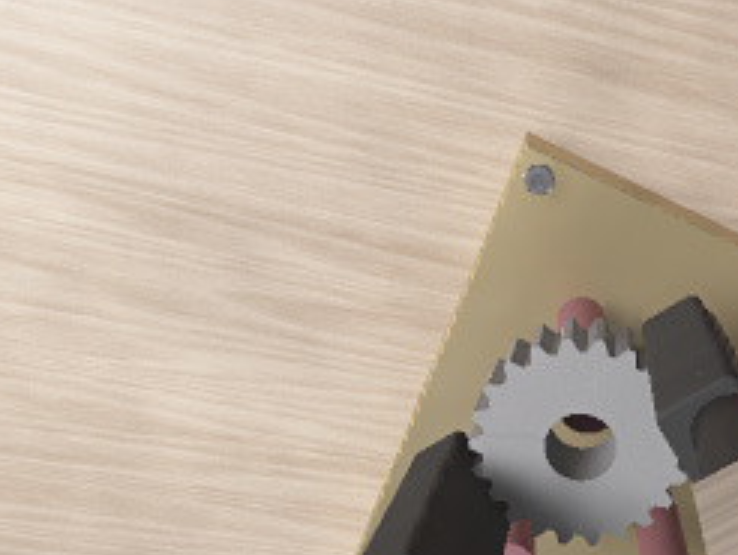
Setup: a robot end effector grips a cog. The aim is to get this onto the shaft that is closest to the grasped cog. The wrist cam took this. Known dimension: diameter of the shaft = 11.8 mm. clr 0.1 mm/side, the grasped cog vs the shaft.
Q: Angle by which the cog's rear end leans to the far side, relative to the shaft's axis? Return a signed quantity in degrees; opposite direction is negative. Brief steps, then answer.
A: If it were straight, the cog would be seen about 27° from end-on
It's seen about 21° from end-on
Its rear end leans 27 - 21 = 6° to the near side, so its leading end points to the far side
Answer: -6

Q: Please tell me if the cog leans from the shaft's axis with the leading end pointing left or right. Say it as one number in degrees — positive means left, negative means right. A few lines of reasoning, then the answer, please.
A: Leading end at (582, 417)
10 mm back along its center line: (581, 437)
If it were straight, that would be at (584, 443)
The difference has a component of 2.9 px left
At about 5.86 px/mm, that's 2.9 / 5.86 = 0.5 mm
Its rear end leans asin(0.5 / 10) = 3° that way, so its leading end points right
Answer: -3
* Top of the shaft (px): (589, 405)
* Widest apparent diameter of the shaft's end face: 63 px
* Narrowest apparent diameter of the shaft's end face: 57 px
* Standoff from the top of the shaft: 4.3 mm
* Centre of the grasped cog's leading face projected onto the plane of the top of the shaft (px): (581, 406)
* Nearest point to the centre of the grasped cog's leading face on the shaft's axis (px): (590, 416)
